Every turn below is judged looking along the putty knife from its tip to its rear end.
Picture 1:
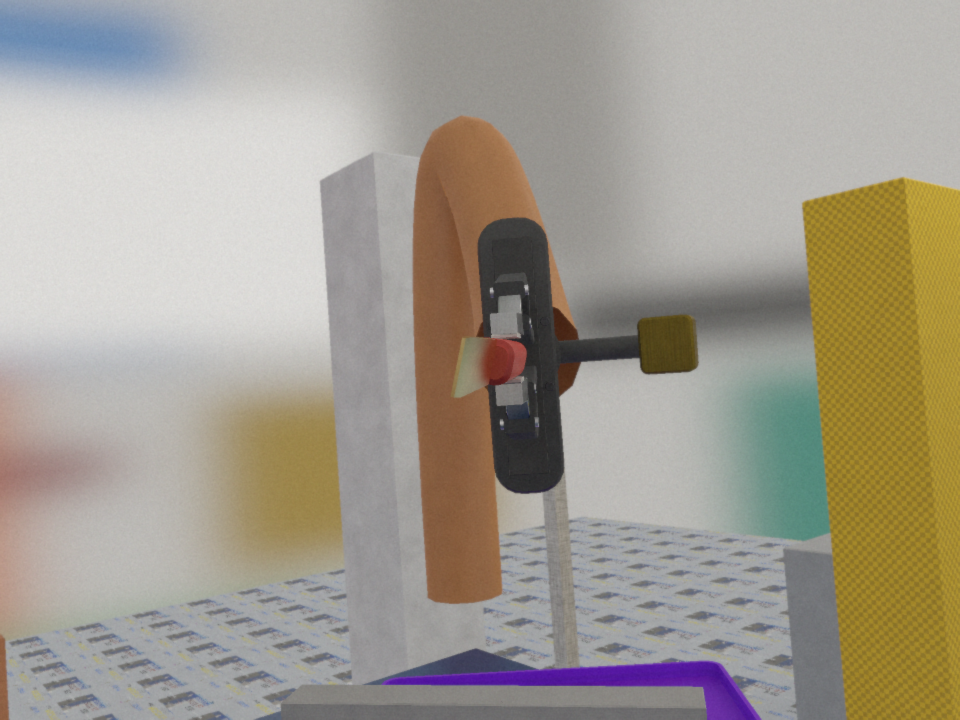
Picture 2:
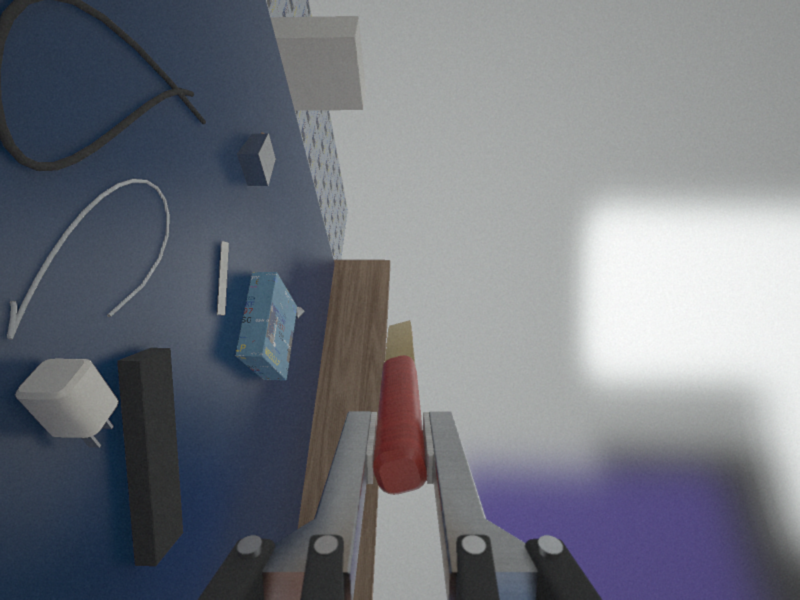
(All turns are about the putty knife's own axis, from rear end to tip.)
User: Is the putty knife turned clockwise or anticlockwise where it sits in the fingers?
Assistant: clockwise

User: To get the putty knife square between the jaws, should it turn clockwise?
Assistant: no
